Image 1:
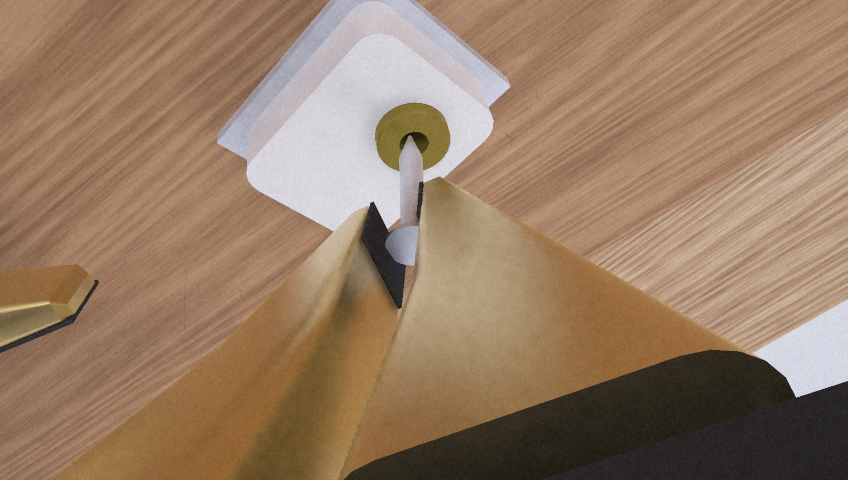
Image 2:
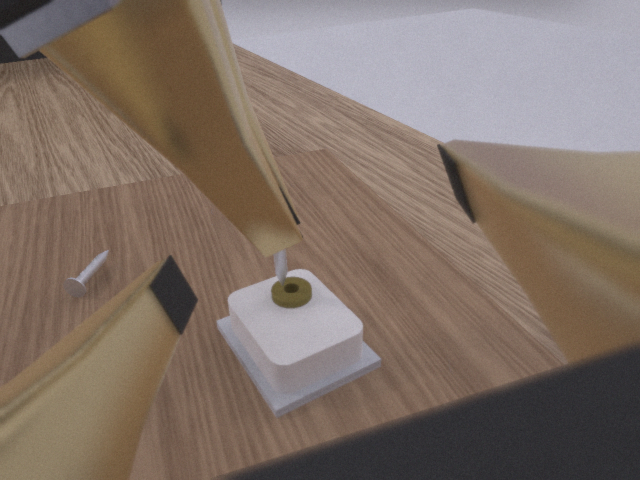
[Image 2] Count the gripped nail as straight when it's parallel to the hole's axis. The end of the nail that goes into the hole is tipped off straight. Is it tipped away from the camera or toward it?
away

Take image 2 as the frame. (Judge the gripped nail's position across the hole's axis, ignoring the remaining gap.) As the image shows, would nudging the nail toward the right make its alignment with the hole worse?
No
